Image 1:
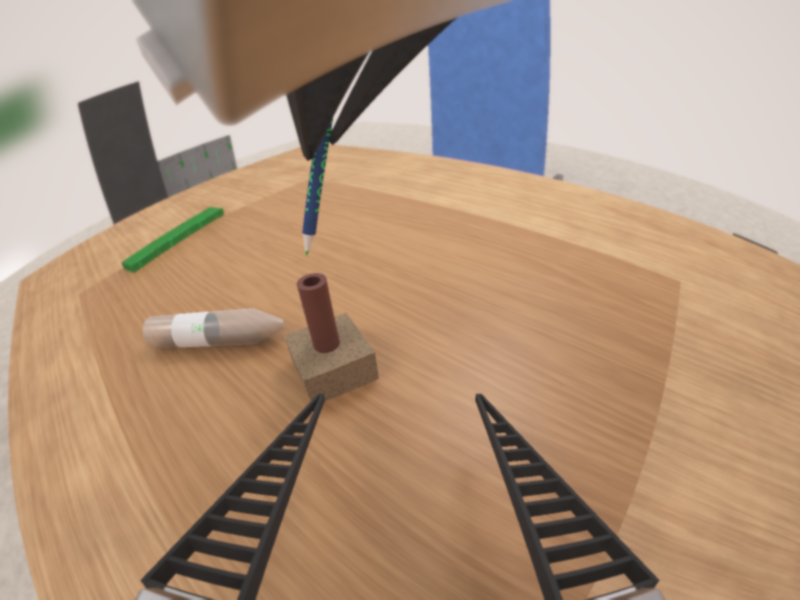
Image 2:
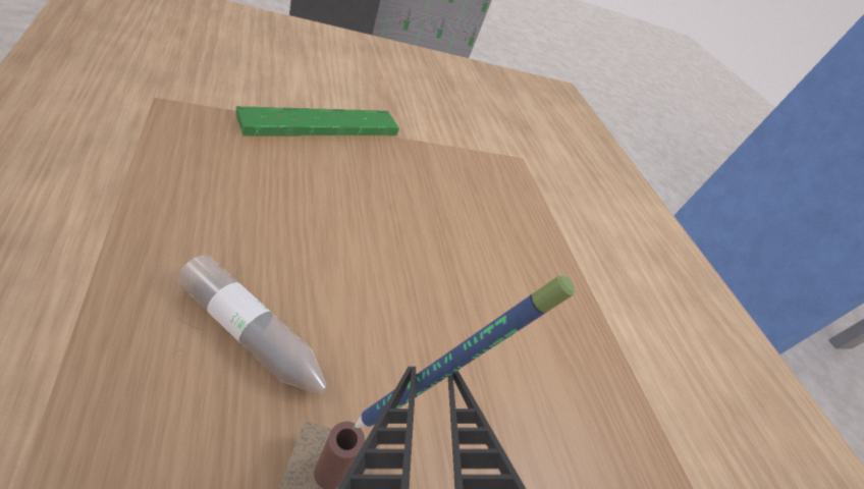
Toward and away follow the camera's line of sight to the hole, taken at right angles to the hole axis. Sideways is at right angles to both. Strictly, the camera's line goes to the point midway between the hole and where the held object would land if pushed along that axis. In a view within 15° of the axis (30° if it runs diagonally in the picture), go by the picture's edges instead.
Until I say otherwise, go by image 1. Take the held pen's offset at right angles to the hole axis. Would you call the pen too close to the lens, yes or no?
Yes

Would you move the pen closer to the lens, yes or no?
No

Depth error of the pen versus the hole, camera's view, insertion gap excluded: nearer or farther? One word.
nearer

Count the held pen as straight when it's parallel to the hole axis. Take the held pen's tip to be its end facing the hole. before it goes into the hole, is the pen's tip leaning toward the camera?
yes

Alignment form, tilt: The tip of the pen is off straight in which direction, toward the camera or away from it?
The tip is off straight by 8° toward the camera.

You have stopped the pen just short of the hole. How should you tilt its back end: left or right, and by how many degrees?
Left, 18°
